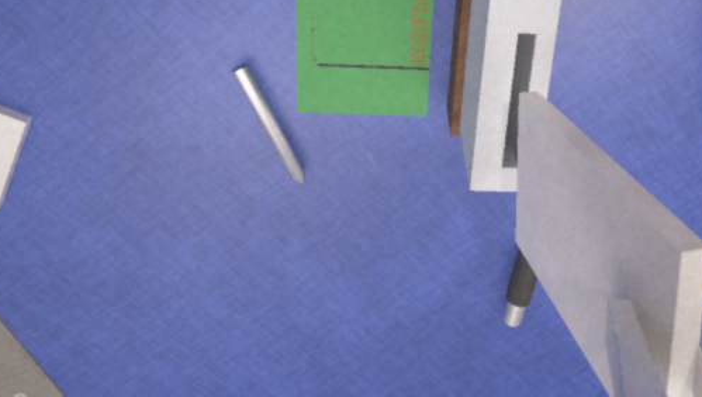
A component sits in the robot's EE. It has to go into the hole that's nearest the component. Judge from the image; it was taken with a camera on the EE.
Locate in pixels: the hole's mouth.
[518, 103]
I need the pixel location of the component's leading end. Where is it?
[525, 168]
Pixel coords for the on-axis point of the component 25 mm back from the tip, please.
[559, 210]
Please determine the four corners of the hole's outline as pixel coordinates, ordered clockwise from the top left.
[518, 33], [536, 34], [518, 168], [501, 167]
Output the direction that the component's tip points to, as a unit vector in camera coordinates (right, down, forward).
[-0.25, -0.27, 0.93]
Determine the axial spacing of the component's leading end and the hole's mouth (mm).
24.9
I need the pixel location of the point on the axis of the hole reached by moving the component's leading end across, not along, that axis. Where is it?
[532, 140]
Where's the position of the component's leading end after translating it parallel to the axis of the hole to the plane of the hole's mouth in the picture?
[512, 128]
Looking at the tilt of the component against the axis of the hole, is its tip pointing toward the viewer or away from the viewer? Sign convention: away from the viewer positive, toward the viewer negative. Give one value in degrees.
1.5
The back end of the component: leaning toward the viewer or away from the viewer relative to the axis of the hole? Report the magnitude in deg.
1.5° toward
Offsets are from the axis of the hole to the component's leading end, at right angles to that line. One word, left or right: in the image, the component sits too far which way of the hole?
left
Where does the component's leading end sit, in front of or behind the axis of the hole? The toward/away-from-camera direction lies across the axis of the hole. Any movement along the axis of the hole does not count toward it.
Behind
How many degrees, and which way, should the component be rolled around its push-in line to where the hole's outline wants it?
4.3° clockwise.
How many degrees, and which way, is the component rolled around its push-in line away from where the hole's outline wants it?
4.3° counterclockwise.
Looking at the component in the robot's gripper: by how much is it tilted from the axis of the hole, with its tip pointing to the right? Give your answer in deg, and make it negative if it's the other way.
-10.5
